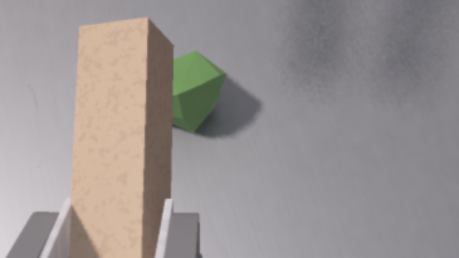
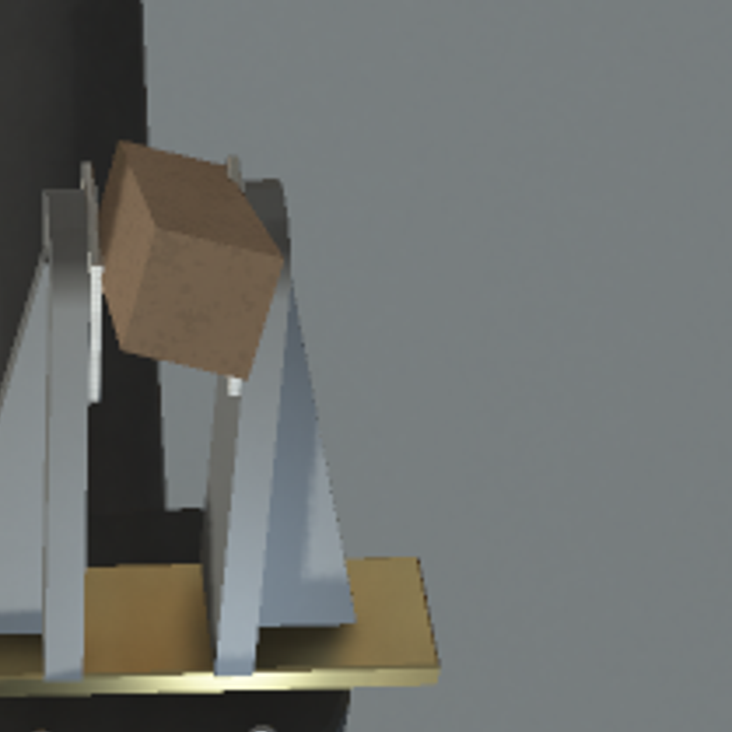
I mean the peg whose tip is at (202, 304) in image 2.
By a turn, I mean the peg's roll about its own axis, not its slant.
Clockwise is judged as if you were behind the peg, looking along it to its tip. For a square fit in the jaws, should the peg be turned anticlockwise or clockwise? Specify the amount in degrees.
clockwise, 17 degrees

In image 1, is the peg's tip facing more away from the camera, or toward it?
away

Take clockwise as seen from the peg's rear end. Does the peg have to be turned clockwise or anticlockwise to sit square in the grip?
clockwise

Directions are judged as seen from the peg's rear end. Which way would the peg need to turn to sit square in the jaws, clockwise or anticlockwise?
clockwise
